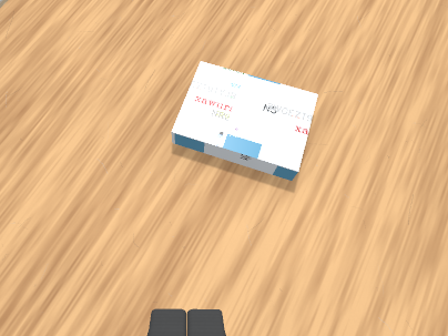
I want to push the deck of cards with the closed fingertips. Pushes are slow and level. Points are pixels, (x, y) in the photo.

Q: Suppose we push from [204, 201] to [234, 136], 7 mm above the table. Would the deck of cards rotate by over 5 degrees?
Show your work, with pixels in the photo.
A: In the photo, it goes mostly up.
The center of mass is at [244, 118].
The push's line passes through the center of mass.
Pushing up, through the center of mass, slides it with almost no turn.
Answer: No
